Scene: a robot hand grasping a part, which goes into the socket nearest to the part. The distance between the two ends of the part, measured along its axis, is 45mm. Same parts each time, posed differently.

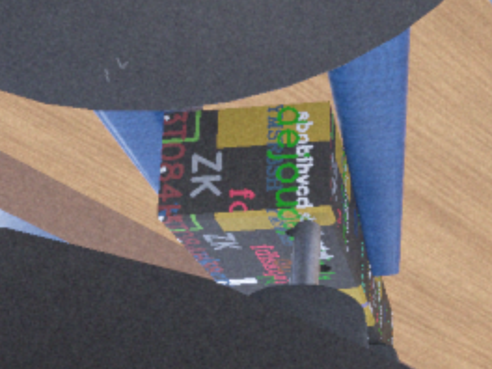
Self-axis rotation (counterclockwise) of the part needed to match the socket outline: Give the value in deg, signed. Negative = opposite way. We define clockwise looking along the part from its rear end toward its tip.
4

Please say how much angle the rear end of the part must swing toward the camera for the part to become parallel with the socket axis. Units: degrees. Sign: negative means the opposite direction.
-17

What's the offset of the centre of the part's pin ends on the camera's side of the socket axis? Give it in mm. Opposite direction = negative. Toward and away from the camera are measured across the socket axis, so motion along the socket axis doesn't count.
4.8
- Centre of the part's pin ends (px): [313, 261]
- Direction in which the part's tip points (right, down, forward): [-0.01, -0.79, 0.62]

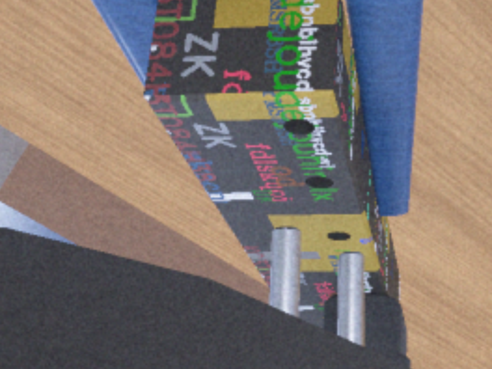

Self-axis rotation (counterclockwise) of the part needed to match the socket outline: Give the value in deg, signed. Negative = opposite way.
-23

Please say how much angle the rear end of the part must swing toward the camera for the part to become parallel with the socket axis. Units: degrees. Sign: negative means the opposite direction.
9

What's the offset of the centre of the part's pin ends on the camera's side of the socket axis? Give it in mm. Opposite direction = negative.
-2.6
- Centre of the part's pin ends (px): [321, 241]
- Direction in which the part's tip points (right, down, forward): [0.00, -0.97, 0.24]

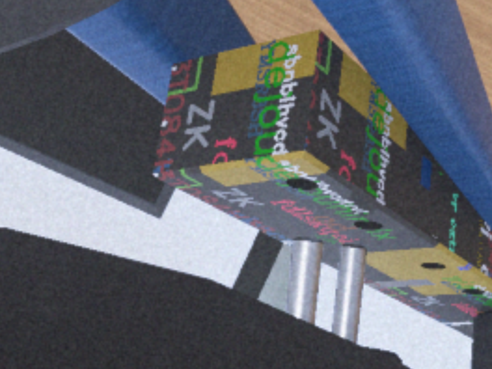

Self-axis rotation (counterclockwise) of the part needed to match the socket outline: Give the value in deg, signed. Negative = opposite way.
13

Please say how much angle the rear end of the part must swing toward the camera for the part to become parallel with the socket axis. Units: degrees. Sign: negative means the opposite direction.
16

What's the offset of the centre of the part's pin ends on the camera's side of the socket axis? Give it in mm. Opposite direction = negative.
0.0
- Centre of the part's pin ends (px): [333, 241]
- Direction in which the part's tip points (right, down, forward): [0.11, -0.99, 0.03]
